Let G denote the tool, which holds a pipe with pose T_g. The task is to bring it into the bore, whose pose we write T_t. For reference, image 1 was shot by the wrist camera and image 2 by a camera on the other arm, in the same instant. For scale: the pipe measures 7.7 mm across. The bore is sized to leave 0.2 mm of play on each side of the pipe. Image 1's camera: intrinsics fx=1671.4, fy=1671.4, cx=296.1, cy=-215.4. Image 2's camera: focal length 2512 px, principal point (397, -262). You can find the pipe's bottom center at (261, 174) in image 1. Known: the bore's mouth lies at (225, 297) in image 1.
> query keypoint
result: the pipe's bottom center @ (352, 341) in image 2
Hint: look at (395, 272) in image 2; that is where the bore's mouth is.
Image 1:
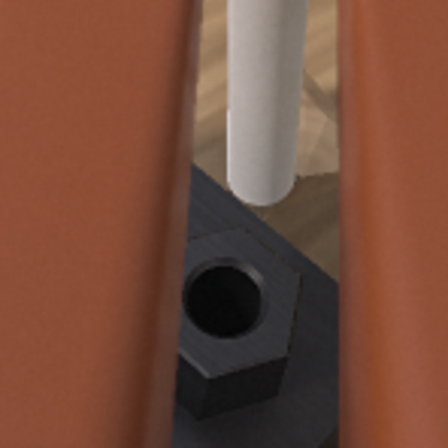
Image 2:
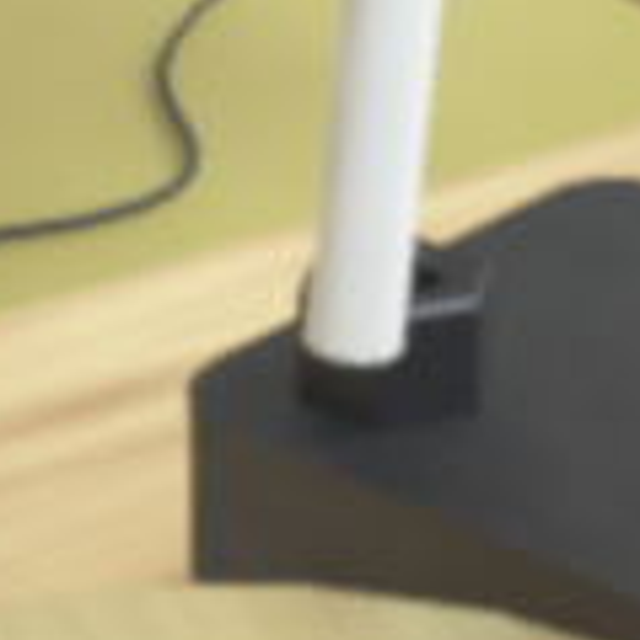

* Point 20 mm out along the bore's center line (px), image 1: (248, 202)
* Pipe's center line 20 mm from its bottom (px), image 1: (265, 82)
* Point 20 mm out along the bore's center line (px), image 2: (396, 54)
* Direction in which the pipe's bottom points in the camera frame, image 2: [-0.11, 0.98, 0.16]
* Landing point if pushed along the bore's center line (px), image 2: (352, 348)
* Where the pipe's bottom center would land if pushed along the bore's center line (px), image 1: (260, 176)
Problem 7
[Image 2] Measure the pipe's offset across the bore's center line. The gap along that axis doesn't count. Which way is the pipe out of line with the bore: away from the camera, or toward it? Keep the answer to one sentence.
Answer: It is out of line toward the camera.
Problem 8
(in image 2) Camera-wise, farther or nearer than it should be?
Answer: Nearer
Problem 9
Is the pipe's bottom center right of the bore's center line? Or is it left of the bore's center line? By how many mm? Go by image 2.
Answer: 3.6 mm left
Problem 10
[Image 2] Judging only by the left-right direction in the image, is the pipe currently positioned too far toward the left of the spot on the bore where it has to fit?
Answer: Yes
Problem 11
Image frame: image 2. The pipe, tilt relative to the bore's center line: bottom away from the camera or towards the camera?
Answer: Towards
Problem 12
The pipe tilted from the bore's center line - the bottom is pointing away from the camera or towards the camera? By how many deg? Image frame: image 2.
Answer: 3.0° towards
